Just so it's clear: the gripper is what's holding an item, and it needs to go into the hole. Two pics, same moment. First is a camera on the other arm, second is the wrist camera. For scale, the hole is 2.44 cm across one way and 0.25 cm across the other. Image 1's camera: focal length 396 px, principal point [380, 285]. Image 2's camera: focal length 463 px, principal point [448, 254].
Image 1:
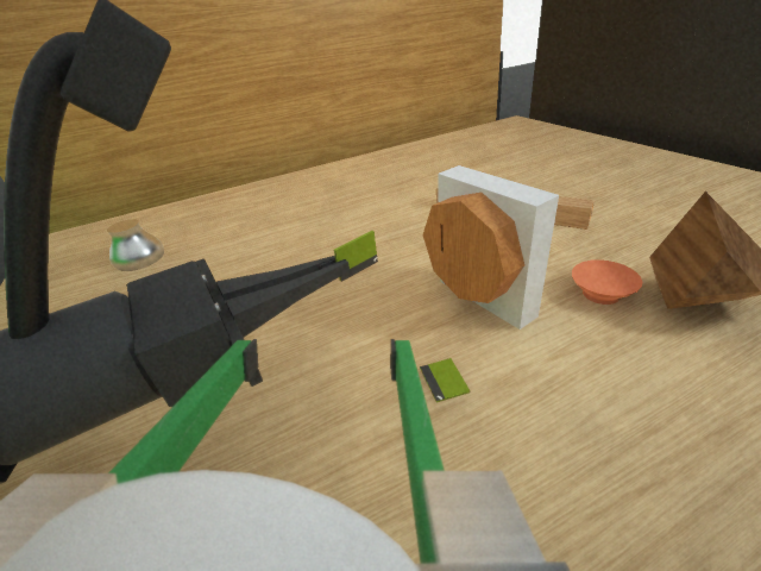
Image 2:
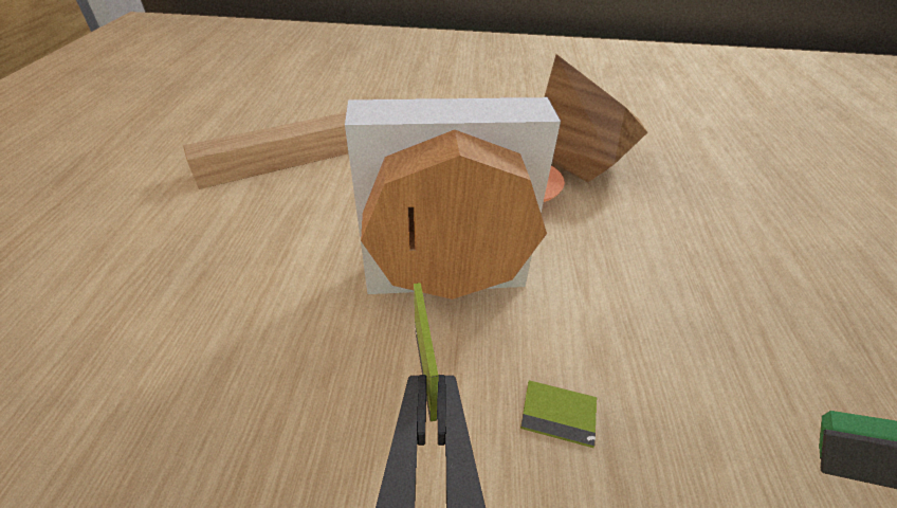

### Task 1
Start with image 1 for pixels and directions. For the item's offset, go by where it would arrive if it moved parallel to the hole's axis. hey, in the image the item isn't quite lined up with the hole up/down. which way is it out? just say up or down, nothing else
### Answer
up

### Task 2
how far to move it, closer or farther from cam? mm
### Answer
farther, 11.1 mm

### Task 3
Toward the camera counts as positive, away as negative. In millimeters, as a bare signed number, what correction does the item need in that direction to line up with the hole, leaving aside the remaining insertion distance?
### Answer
-11.1

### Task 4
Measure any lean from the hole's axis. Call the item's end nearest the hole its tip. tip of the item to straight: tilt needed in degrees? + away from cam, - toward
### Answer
-4°

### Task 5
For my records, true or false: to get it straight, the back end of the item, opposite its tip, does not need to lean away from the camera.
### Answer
False

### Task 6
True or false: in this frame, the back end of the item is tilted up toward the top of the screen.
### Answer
False
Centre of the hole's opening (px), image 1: [441, 238]
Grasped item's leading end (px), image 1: [375, 246]
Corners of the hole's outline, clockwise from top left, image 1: [440, 223], [442, 224], [442, 252], [440, 251]
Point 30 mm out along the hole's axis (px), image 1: [411, 253]
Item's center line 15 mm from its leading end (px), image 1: [358, 255]
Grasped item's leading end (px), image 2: [417, 308]
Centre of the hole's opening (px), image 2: [411, 229]
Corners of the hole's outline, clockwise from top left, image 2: [408, 207], [414, 207], [415, 249], [409, 250]
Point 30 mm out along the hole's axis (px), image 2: [414, 279]
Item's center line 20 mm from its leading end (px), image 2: [427, 362]
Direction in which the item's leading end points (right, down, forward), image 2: [-0.18, -0.68, 0.71]
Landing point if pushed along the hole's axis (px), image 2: [411, 194]
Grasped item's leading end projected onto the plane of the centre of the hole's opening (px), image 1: [441, 216]

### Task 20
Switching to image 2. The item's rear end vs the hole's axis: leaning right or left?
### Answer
Right

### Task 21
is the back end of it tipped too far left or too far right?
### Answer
right
